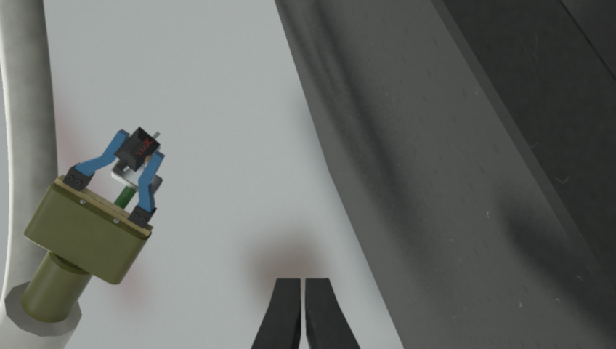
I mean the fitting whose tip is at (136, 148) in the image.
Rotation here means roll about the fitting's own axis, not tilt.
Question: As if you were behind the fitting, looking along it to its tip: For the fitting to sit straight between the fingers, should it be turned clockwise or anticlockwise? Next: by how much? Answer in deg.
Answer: clockwise, 9°
